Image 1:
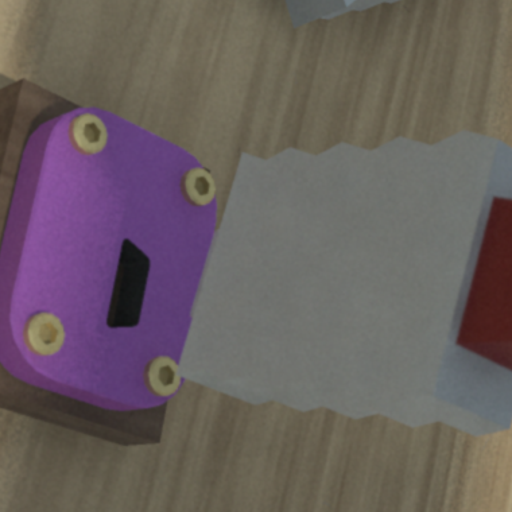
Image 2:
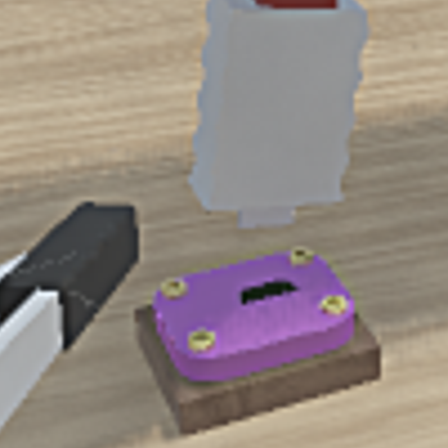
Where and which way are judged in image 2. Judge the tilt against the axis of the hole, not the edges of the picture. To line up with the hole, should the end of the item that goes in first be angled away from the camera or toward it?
away

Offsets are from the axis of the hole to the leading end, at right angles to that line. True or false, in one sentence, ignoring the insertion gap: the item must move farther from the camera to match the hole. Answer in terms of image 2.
False, it must not move farther from the camera.

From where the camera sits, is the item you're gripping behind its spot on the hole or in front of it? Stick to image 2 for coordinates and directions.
Behind

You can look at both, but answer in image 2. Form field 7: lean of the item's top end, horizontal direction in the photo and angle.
Right, 8.8°
